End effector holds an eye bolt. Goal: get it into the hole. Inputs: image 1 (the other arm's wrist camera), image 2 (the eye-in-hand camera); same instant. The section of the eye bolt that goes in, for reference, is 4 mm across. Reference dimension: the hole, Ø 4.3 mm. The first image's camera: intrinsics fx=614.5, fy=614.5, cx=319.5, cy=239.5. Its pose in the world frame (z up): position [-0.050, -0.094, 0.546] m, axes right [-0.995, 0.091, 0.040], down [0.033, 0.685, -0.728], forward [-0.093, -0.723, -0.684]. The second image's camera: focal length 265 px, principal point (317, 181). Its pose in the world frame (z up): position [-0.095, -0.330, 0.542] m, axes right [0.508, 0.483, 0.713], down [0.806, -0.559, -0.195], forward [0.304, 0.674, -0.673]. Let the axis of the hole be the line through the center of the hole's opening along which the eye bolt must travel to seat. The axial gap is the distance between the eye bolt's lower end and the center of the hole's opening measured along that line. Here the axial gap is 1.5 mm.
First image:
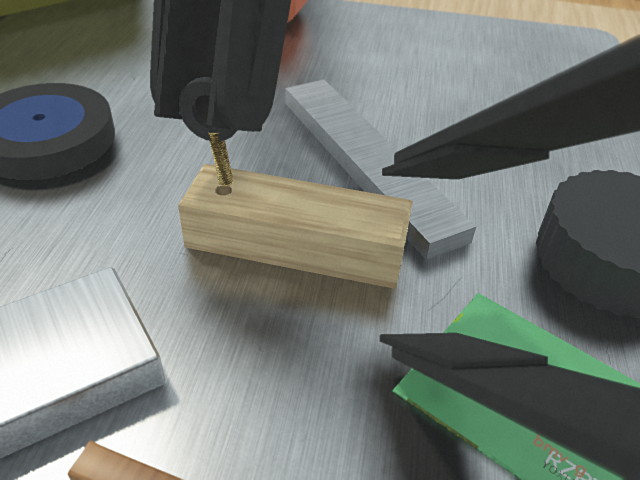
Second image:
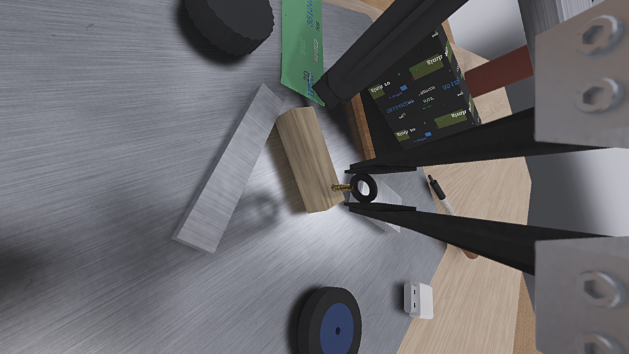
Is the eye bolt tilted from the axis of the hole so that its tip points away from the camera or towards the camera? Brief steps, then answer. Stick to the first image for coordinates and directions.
If it were straight, the eye bolt would be seen about 52° from end-on
It's seen about 62° from end-on
Its tail end leans 62 - 52 = 10° away from the camera, so its tip points towards the camera
Answer: towards
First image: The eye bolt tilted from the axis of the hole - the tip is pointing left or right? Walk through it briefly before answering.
Tip at (226, 182)
20 mm back along its center line: (211, 112)
If it were straight, that would be at (220, 117)
The difference has a component of 9.5 px left
At about 4.15 px/mm, that's 9.5 / 4.15 = 2.3 mm
Its tail end leans asin(2.3 / 20) = 7° that way, so its tip points right
Answer: right
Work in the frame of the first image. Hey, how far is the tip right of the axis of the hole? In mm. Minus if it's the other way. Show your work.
Tip at (226, 182), hole at (223, 190)
Gap along the axis ≈ 1.5 mm
Pushed straight in, it lands at (226, 187)
Its miss has a component of 3.4 px right
Scale that way ≈ 3.81 px/mm
Offset = 3.4 / 3.81 = 0.9 mm
Answer: +0.9
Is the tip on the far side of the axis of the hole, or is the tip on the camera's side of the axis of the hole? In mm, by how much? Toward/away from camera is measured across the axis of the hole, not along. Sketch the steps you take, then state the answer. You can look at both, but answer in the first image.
The first image: tip at (226, 182), hole at (223, 190)
The second image: tip at (334, 187), hole at (334, 187)
Let g be the gap along the axis, d the offset away from the first image's camera, and s the offset to the right in the first image
s ≈ 0.9 mm
In the first image it looks 1.9 mm out along the axis: 0.78 g + 0.62 d = 1.9
In the second image it looks 0.2 mm out along the axis: 0.77 g - 0.54 d - 0.33 s = 0.2
Solving: g = 1.5 mm, d = 1.2 mm
Answer: far side, 1.2 mm
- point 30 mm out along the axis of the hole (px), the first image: (214, 88)
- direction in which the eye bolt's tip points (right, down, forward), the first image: [0.10, 0.81, 0.57]
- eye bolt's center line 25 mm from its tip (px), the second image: (370, 188)
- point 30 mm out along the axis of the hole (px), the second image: (378, 177)
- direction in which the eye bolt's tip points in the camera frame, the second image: [-0.69, 0.01, 0.72]
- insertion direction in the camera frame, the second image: [-0.71, 0.20, 0.67]
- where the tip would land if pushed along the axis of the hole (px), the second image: (332, 188)
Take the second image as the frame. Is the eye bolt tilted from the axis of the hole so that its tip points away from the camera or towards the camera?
away
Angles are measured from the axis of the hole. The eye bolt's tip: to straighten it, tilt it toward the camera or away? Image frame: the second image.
Toward, by 5°.
